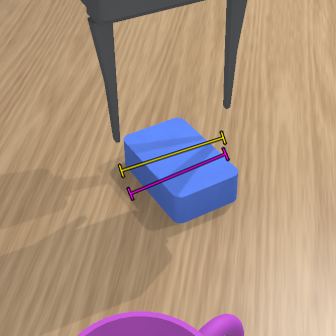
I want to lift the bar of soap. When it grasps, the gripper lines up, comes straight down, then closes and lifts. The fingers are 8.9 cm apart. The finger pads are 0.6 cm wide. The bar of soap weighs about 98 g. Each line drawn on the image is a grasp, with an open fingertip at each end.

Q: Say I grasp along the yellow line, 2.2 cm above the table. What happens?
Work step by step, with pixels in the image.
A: Open fingertips: (121, 170) and (223, 137)
Way in: clear.
The fingers overlap it by 0.4 cm from their tips.
Width at the pads: 5.5 cm
Once gripped, the pads press on it head-on.
Weight: about 98 g
Center of mass: (178, 167), 0.7 cm horizontally from the middle of where it's gripped
The pads can hold that.
Answer: It's held firmly, and lifts cleanly.
